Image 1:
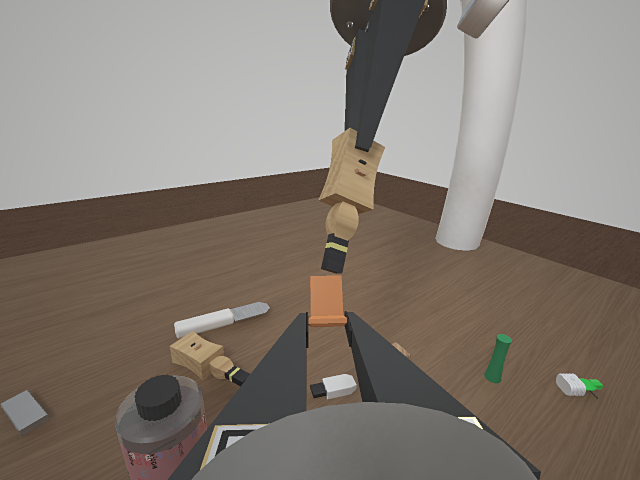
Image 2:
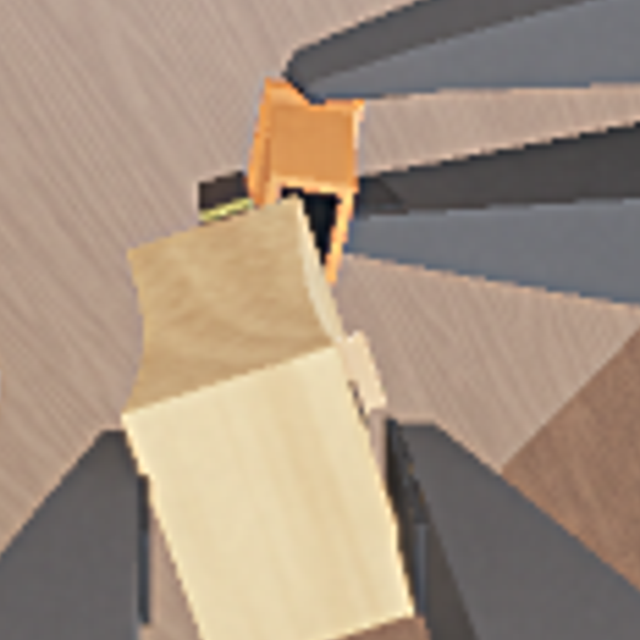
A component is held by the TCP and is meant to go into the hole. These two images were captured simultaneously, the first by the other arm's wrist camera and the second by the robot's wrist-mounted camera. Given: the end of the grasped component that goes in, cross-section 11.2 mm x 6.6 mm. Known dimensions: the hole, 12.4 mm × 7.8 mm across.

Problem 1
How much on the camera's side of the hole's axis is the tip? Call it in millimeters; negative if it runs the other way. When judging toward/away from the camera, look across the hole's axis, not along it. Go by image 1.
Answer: -10.9
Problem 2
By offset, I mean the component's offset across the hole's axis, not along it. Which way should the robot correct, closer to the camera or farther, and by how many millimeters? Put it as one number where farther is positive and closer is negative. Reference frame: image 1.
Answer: -10.9 mm
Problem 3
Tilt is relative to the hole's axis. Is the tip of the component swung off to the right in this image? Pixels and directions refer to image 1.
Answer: No.
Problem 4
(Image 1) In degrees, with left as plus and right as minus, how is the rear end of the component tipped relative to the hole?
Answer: -14°
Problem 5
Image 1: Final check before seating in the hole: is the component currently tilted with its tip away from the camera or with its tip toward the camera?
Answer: It is tilted with its tip 2° away from the camera.
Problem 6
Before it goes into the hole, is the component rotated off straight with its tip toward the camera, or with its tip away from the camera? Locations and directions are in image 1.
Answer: It's rotated with its tip away from the camera.
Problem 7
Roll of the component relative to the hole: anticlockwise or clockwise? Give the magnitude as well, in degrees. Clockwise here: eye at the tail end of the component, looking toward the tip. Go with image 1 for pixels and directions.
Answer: Anticlockwise, 27°
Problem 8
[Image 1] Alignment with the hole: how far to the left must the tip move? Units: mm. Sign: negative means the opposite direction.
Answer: 3.7
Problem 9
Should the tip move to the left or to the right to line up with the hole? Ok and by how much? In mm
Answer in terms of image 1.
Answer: Left, 3.7 mm
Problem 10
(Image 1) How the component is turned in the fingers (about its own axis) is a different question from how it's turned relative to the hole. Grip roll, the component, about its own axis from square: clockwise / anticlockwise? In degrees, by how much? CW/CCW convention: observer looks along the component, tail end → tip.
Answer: Anticlockwise, 18°
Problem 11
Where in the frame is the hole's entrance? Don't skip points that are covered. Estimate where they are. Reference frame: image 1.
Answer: [325, 277]
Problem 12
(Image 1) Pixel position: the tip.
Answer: [331, 271]
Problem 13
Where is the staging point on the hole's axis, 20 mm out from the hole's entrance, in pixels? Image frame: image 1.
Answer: [324, 242]
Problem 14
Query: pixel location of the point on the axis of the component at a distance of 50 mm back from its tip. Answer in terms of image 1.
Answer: [347, 193]
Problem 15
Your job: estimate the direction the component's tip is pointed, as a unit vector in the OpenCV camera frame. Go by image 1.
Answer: [-0.21, 0.95, -0.23]
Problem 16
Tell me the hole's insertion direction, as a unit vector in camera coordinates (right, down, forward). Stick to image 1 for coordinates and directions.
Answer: [0.03, 0.96, -0.27]
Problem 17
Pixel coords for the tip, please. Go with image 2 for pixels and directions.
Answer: [232, 212]
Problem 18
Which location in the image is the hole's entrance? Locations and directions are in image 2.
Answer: [302, 230]
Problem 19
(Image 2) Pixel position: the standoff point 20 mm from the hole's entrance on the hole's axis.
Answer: [302, 313]
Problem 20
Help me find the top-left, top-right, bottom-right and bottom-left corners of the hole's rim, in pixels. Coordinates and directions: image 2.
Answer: [282, 189], [338, 197], [322, 271], [268, 262]
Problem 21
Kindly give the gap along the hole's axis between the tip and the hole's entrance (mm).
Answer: 5.3 mm
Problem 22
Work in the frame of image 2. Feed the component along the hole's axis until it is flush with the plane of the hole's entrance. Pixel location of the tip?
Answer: [234, 191]
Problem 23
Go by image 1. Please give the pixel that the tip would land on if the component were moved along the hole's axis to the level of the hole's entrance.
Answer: [331, 280]
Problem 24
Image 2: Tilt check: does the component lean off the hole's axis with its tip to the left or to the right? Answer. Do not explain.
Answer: Left
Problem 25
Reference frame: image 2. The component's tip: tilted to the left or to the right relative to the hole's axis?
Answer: Left
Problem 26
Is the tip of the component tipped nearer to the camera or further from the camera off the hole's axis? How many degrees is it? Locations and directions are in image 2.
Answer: Further, 13°
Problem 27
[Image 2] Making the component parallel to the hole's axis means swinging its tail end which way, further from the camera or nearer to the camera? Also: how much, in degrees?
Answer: Further, 13°
